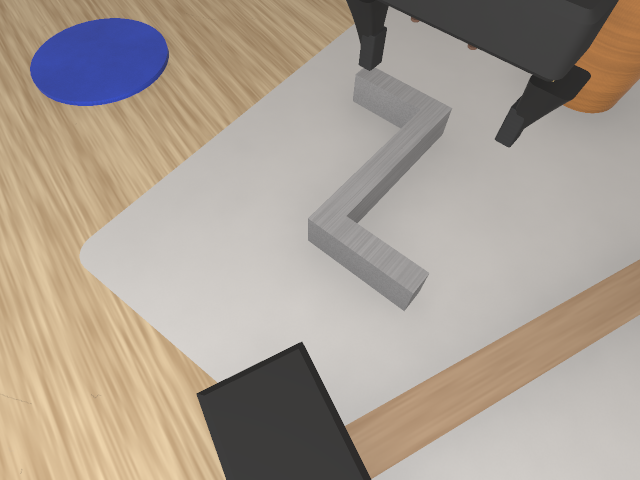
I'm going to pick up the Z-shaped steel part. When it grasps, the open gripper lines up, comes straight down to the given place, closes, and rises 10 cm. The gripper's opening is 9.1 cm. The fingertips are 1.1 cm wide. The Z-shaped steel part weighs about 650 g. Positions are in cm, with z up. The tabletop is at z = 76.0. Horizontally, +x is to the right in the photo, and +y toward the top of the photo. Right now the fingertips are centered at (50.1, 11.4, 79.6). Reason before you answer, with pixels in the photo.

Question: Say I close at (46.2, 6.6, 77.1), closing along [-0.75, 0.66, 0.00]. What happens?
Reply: Open fingertips: (316, 145) and (432, 223)
Their height above the table: 1.1 cm
Way in: clear.
The fingers overlap it by 1.2 cm from their tips.
Width at the pads: 1.5 cm
Once gripped, the pads press on it head-on.
Weight: about 650 g
Center of mass: (383, 170), 1.2 cm horizontally from the middle of where it's gripped
The pads can hold that.
Answer: It's held firmly, and lifts cleanly.
